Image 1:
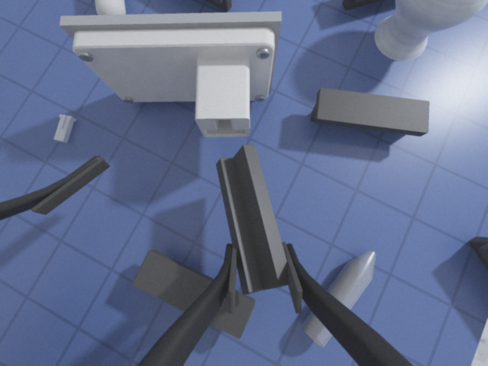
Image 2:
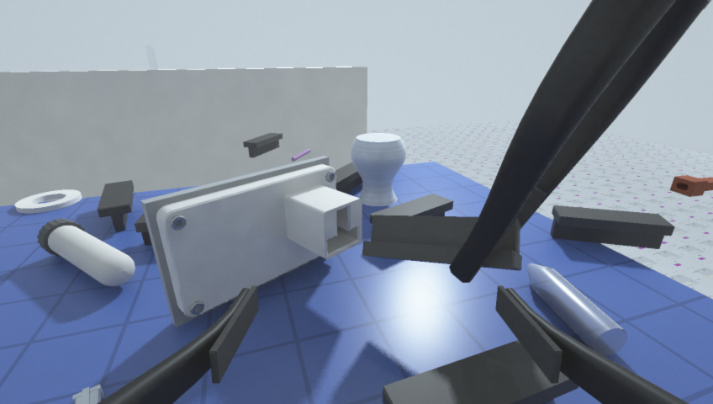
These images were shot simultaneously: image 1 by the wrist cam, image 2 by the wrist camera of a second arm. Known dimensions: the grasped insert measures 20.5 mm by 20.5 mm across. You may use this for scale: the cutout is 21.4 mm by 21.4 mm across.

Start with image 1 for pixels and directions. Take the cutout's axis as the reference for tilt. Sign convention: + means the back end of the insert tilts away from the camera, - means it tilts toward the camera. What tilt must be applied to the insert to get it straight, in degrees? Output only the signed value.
+13
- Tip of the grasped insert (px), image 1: x=240, y=154
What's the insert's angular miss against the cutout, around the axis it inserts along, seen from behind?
29 degrees clockwise
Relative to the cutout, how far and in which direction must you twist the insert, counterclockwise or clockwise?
Twist it 29° counterclockwise.
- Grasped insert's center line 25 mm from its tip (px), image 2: x=420, y=238
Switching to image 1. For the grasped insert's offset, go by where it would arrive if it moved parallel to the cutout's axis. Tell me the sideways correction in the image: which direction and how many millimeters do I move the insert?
Left, 8.3 mm
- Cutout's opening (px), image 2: x=344, y=228
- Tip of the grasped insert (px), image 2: x=373, y=236
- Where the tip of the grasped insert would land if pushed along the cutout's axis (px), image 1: x=240, y=130
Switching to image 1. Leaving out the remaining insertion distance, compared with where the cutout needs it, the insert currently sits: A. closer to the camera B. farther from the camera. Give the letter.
B
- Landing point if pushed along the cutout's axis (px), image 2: x=355, y=228
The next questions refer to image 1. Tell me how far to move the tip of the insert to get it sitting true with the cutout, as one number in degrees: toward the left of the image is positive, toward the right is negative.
-12°
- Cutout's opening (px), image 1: x=224, y=128
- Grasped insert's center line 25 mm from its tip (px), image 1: x=251, y=198
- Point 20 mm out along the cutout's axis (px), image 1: x=224, y=165
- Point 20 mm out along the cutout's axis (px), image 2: x=373, y=241
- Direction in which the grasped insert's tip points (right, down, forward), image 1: [-0.22, -0.91, 0.36]
